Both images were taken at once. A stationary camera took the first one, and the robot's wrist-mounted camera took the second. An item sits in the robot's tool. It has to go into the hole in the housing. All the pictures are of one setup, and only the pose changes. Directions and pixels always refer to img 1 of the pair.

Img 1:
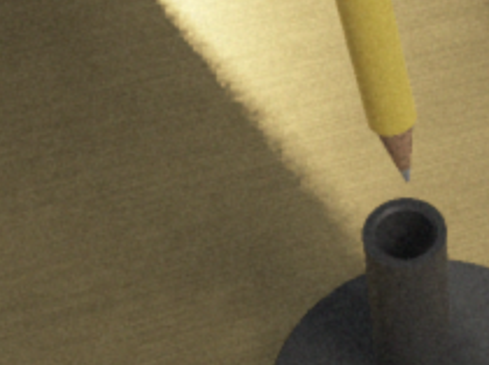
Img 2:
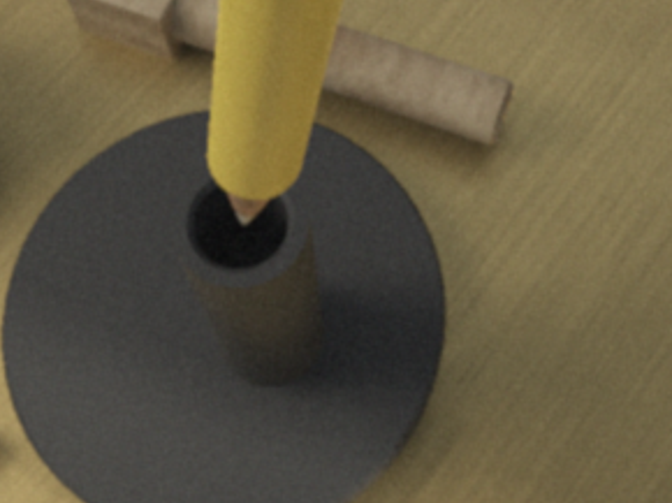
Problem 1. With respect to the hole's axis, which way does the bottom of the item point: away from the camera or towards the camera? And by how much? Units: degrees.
Towards, 6 degrees
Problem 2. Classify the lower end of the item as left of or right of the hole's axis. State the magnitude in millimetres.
Right, 1.3 mm
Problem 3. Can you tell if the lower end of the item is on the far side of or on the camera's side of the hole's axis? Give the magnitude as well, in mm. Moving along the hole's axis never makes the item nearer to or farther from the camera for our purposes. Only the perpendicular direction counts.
Far side, 4.5 mm
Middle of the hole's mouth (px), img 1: (404, 232)

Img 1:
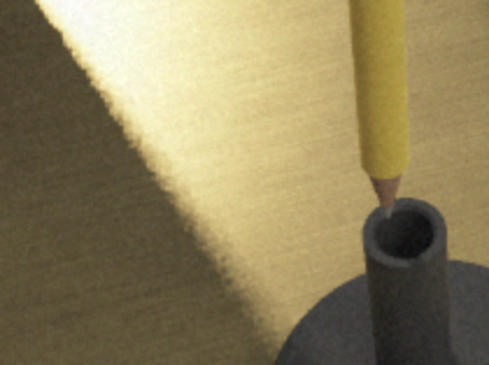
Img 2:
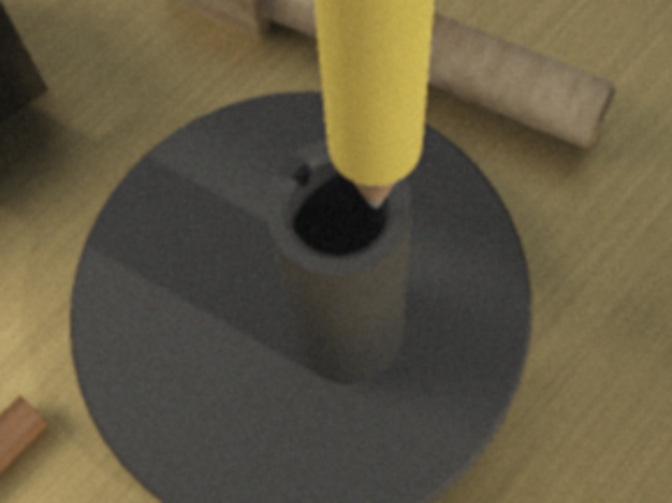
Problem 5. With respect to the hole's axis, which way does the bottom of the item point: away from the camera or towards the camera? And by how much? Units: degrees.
Towards, 1 degree
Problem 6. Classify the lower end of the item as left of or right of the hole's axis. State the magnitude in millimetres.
Left, 3.2 mm
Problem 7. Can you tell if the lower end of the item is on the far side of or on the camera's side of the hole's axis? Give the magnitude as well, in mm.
Far side, 3.0 mm
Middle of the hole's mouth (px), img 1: (404, 232)

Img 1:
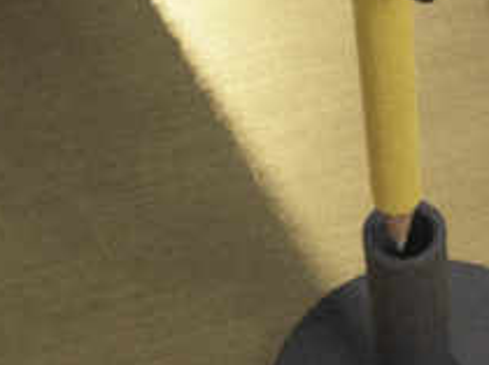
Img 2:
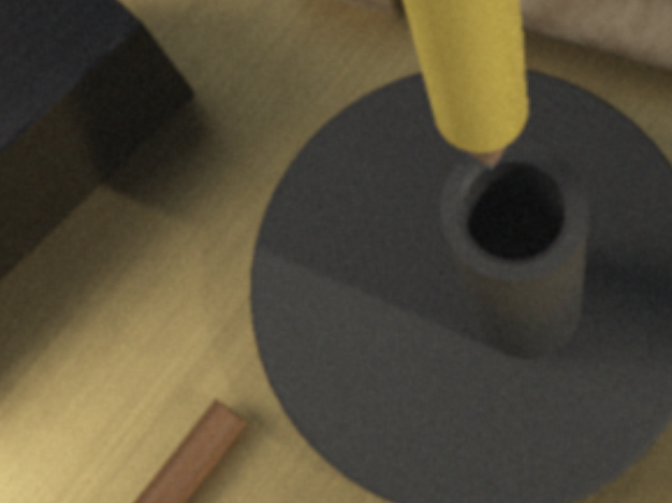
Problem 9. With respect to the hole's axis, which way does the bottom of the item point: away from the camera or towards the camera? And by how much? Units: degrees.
0 degrees
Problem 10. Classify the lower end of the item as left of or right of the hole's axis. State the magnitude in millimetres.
Left, 1.1 mm
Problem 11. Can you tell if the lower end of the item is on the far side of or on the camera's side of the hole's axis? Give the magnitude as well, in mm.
Camera's side, 5.2 mm
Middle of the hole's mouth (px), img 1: (404, 232)

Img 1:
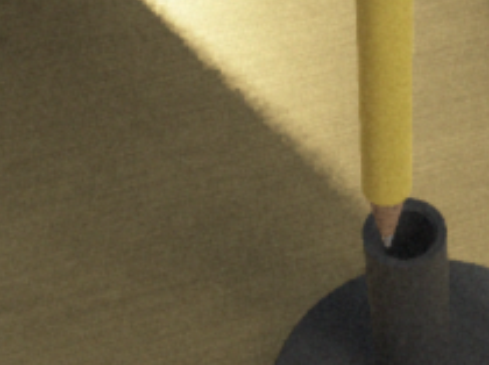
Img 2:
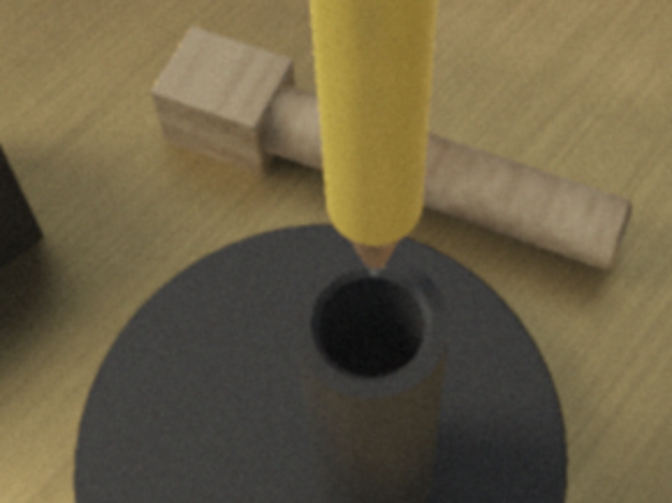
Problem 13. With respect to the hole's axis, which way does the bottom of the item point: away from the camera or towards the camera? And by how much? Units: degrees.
Towards, 3 degrees
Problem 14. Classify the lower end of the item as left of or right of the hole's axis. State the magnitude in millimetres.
Left, 3.7 mm
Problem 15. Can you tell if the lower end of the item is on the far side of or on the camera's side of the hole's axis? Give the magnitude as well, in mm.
Camera's side, 4.0 mm
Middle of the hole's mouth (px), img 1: (404, 232)
